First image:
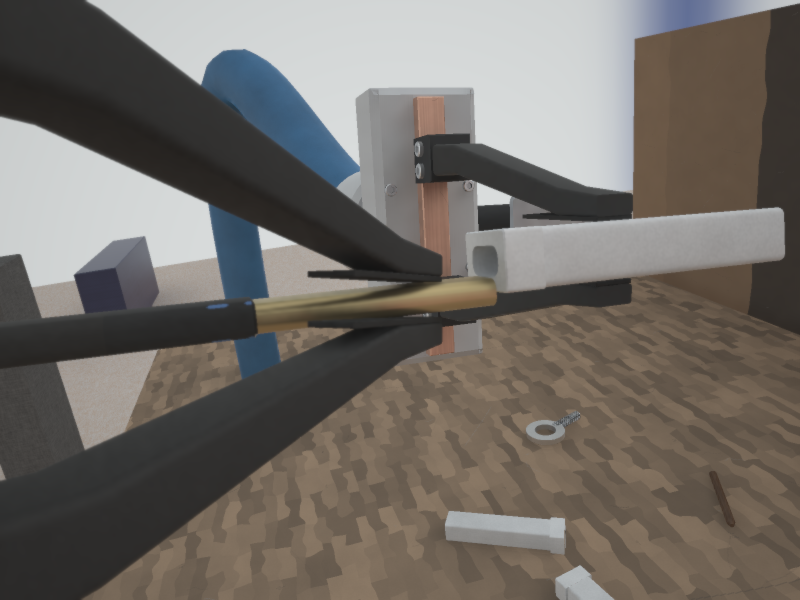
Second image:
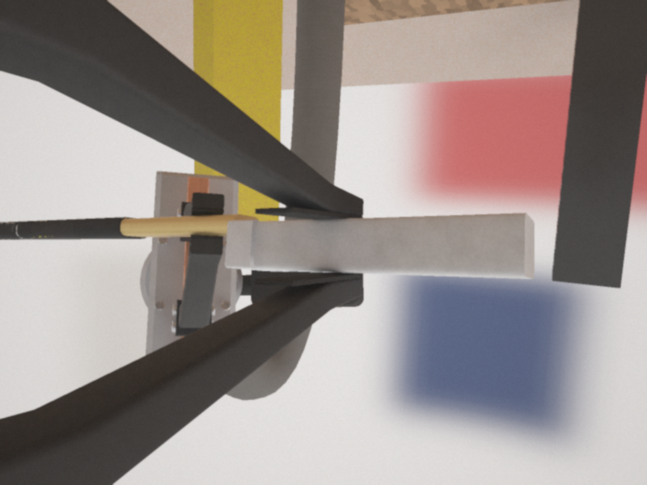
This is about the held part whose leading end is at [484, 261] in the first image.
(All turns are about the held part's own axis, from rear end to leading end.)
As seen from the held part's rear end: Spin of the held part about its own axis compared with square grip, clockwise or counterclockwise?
Clockwise

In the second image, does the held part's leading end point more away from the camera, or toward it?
Away
